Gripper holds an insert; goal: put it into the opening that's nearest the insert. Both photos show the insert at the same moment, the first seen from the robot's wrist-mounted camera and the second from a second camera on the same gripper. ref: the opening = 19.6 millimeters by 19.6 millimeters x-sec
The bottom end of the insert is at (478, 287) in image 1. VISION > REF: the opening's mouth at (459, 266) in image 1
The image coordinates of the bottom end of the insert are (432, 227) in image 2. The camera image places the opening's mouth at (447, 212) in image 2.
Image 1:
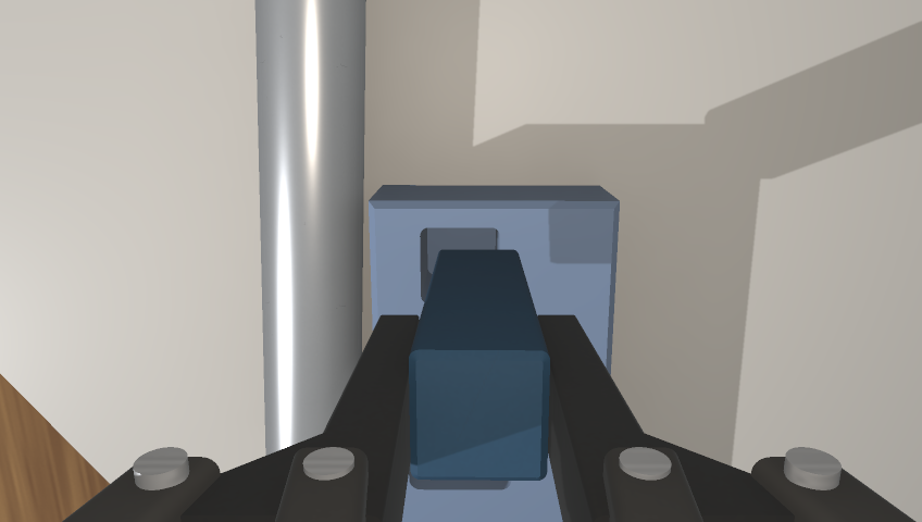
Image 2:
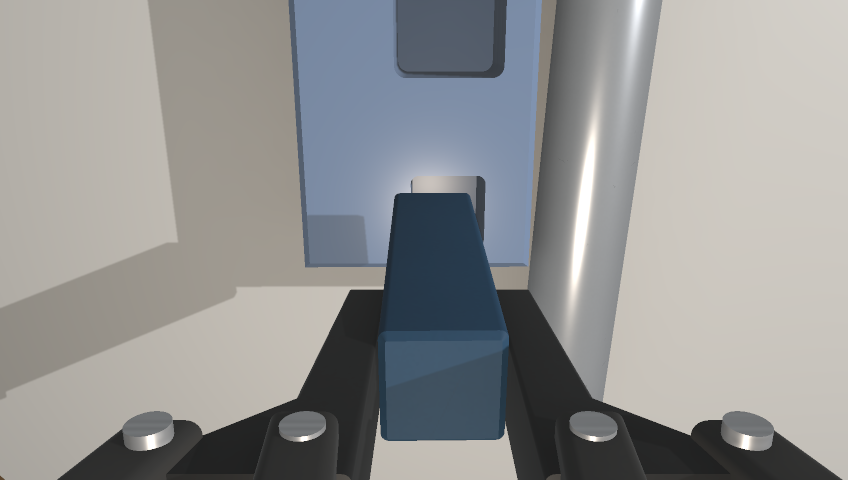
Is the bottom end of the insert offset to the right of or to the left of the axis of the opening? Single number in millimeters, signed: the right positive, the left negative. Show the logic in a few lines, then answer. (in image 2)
Tip at (432, 227), opening at (447, 212)
Gap along the axis ≈ 16.3 mm
Pushed straight in, it lands at (431, 209)
Its miss has a component of 16.2 px to the left
Scale that way ≈ 3.77 px/mm
Offset = 16.2 / 3.77 = 4.3 mm
Final answer: -4.3
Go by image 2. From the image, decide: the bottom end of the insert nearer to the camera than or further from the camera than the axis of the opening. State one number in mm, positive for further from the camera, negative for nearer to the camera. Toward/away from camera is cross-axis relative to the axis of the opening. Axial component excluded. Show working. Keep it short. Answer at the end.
Image 2: tip at (432, 227), opening at (447, 212)
Image 1: tip at (478, 287), opening at (459, 266)
Let g be the gap along the axis, d the offset away from image 2's camera, and s the offset to the right in image 2
s ≈ -4.3 mm
In image 2 it looks 3.2 mm out along the axis: 0.27 g + 0.96 d + 0.04 s = 3.2
In image 1 it looks 4.5 mm out along the axis: 0.25 g - 0.96 d + 0.15 s = 4.5
Solving: g = 16.4 mm, d = -1.1 mm
Final answer: -1.1
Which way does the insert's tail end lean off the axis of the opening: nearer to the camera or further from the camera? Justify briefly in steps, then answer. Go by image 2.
If it were straight, the insert would be seen about 17° from end-on
It's seen about 19° from end-on
Its tail end leans 19 - 17 = 2° further from the camera, so its tip points nearer to the camera
Final answer: further
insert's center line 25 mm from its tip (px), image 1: (478, 319)
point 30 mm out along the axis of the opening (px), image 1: (457, 303)
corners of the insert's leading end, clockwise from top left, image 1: (442, 252), (514, 253), (513, 321), (443, 321)
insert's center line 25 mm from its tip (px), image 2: (434, 268)
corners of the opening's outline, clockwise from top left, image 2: (410, 175), (485, 175), (483, 246), (411, 247)
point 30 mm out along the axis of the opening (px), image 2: (452, 248)
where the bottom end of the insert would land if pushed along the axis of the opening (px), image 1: (477, 269)
